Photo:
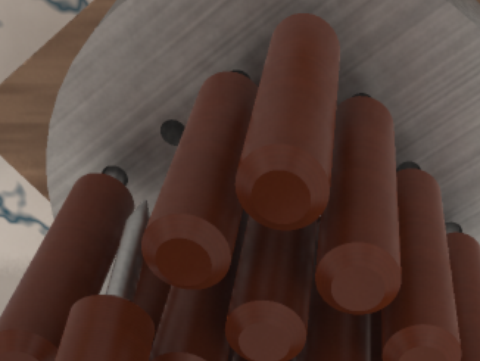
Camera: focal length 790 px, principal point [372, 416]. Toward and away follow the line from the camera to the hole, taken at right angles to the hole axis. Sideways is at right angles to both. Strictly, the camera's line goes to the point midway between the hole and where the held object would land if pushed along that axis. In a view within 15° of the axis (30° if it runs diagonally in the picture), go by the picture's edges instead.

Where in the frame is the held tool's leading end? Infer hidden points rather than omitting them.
[145, 200]
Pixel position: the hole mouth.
[173, 132]
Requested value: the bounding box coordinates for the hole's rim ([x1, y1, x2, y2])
[160, 119, 187, 145]
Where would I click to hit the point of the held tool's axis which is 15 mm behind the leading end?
[125, 274]
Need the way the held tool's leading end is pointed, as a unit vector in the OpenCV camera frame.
[0.01, -0.82, 0.57]
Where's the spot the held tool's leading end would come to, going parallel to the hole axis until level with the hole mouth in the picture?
[179, 118]
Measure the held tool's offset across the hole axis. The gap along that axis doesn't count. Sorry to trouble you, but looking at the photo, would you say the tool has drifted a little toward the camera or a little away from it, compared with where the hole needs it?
toward
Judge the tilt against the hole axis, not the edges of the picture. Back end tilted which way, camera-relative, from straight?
Away from the camera.
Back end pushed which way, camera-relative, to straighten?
Toward the camera.
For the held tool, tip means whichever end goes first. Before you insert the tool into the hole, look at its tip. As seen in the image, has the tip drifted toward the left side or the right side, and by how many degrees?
The left side, 5 degrees
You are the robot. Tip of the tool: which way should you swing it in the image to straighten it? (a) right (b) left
a
